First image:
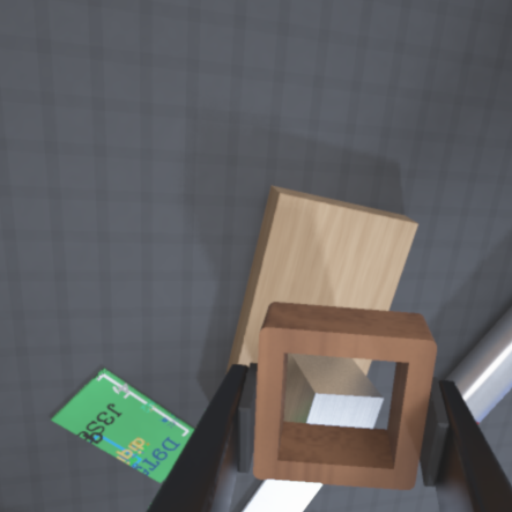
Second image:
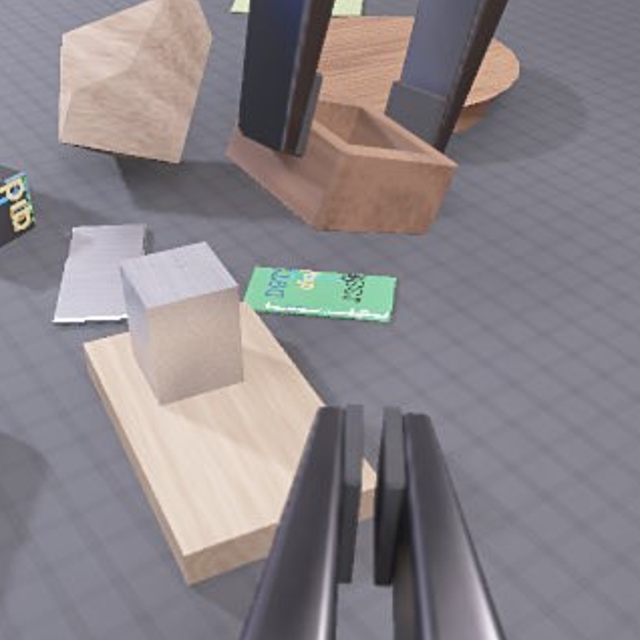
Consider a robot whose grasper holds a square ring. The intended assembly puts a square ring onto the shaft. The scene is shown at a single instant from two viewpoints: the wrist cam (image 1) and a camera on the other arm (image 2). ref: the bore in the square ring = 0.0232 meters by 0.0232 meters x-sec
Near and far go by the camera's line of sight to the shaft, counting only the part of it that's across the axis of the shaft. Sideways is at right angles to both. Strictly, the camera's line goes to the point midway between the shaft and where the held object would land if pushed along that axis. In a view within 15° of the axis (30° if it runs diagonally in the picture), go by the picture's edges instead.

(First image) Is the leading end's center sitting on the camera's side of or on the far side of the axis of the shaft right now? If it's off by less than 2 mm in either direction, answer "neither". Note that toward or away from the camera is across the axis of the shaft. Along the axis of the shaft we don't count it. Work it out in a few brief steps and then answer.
The first image: leading end at (340, 378), shaft at (340, 428)
The second image: leading end at (327, 194), shaft at (177, 273)
Let g be the gap along the axis, d the offset away from the first image's camera, and s the offset to the right in the first image
s ≈ 6.9 mm
In the first image it looks -9.0 mm out along the axis: 0.67 g + 0.74 d - 0.02 s = -9.0
In the second image it looks 32.3 mm across the axis (right is positive): -0.87 d - 0.5 s = 32.3
Solving: g = 32.2 mm, d = -41.1 mm
Final answer: camera's side

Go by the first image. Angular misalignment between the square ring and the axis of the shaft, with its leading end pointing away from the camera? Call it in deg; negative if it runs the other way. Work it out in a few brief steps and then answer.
Leading end at (340, 378)
10 mm back along its center line: (340, 399)
If it were straight, that would be at (357, 403)
The difference has a component of 10.4 px towards the camera
At about 3.8 px/mm, that's 10.4 / 3.8 = 2.7 mm
Its back end leans asin(2.7 / 10) = 16° that way, so its leading end points away from the camera
Final answer: 16

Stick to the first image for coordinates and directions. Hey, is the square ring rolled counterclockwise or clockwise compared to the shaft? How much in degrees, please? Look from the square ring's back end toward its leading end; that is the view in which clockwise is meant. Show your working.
Across its leading end, its midline runs from (265, 372) to (414, 384)
Matched to the shaft, that would run from (267, 359) to (411, 396)
So it's rolled about 11° counterclockwise
Final answer: counterclockwise, 11°

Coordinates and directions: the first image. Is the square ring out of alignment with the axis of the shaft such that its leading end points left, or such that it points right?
right
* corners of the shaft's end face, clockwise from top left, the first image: (315, 393), (383, 398), (361, 459), (295, 458)
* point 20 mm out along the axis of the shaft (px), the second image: (169, 200)
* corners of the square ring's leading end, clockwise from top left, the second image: (222, 153), (338, 165), (430, 235), (314, 231)
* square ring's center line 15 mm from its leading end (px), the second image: (353, 127)
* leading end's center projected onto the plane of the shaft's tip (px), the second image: (327, 322)
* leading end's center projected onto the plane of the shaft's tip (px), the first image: (295, 316)
